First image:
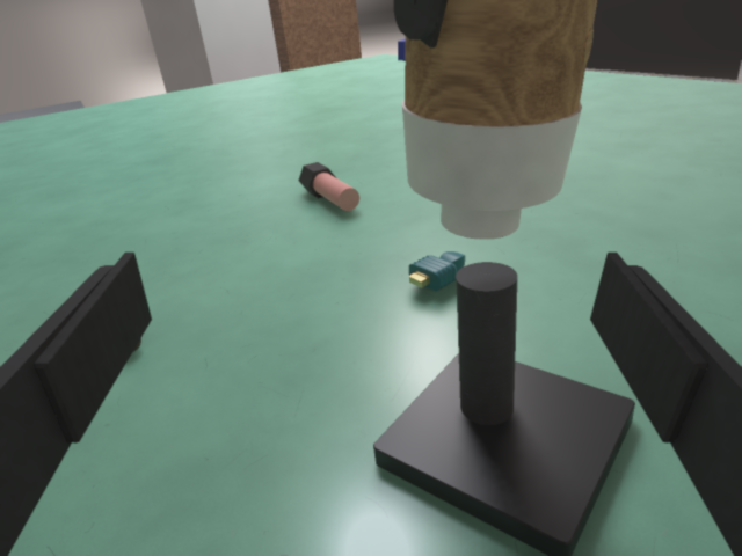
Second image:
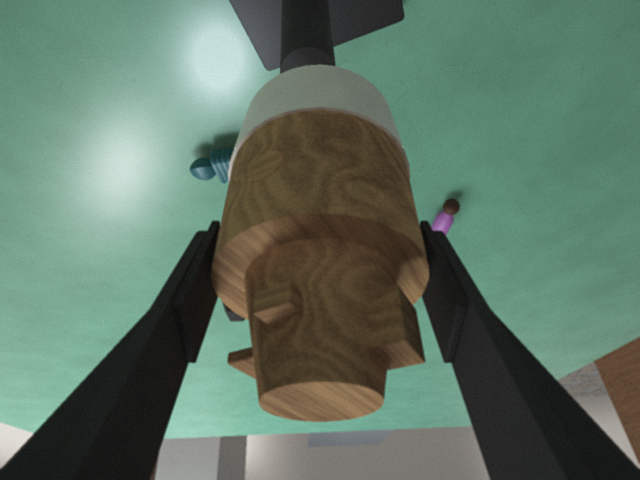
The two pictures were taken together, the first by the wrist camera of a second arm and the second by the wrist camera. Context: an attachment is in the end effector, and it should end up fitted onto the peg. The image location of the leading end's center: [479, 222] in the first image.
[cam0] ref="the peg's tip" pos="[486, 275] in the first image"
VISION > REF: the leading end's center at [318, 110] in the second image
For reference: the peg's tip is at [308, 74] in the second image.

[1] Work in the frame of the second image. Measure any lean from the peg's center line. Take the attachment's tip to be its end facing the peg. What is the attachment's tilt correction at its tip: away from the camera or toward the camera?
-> The tip needs 5° toward the camera.

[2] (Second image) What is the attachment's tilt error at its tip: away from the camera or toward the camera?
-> The tip is off by 5° away from the camera.

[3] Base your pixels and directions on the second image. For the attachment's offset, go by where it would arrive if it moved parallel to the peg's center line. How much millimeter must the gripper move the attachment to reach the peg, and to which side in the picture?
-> 2.9 mm to the left

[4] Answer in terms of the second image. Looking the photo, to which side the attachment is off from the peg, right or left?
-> Right

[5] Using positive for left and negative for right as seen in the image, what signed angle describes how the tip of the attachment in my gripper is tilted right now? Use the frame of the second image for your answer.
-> -2°

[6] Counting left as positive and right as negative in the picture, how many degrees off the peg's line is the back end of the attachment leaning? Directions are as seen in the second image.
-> 2°

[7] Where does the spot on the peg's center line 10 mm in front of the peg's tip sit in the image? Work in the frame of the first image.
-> [486, 249]

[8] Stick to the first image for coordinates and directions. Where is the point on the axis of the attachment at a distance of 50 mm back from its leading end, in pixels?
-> [493, 55]

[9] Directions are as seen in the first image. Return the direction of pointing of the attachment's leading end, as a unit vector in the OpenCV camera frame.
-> [0.03, 0.85, 0.52]

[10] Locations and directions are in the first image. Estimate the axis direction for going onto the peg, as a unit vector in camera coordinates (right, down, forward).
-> [0.10, 0.87, 0.48]

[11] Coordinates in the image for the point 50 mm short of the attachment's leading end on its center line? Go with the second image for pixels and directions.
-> [319, 220]

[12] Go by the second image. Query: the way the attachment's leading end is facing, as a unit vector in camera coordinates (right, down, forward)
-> [-0.01, -0.77, 0.63]

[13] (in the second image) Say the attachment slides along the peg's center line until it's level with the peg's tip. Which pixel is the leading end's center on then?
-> [316, 74]

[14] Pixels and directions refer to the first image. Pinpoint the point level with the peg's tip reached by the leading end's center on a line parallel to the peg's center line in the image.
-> [480, 278]

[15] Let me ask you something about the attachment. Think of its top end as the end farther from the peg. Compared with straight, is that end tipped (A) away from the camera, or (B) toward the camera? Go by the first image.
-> B
